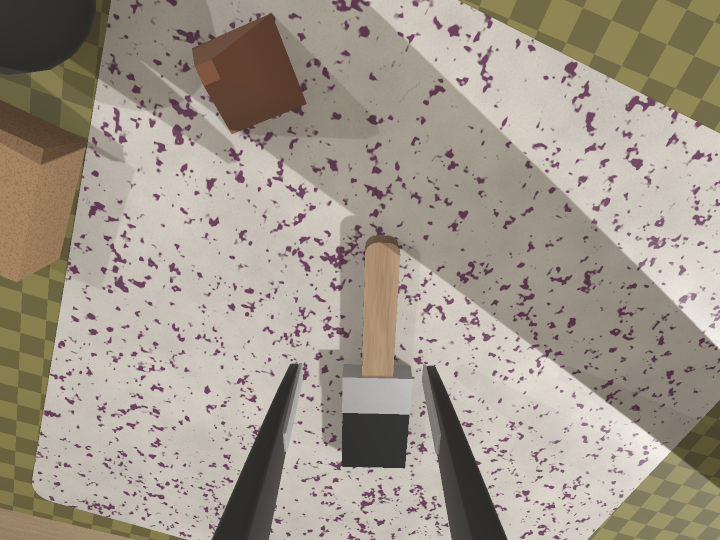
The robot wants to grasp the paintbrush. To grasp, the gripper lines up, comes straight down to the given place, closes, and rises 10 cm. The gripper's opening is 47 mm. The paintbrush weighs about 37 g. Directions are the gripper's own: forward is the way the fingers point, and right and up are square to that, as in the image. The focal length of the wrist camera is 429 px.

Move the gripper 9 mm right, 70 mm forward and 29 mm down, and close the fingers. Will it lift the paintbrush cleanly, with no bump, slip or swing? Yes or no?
Yes

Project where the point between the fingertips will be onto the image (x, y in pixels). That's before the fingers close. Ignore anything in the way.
(378, 339)

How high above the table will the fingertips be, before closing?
7 mm
